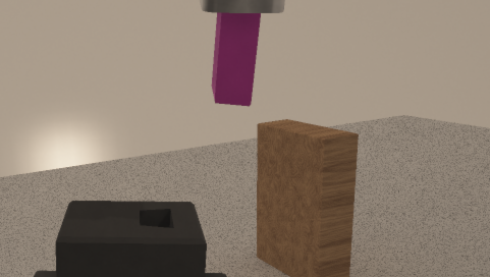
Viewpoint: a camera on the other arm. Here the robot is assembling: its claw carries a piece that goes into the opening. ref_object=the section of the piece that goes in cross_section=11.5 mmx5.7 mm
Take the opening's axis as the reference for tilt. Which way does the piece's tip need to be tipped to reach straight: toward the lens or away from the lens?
Toward the lens, by 9°.

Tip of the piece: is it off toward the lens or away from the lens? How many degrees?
Away from the lens, 9°

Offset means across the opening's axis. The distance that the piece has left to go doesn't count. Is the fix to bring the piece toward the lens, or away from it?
Away from the lens, 3.5 mm.

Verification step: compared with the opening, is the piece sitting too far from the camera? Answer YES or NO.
NO

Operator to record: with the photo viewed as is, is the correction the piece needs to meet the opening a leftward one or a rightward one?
Leftward
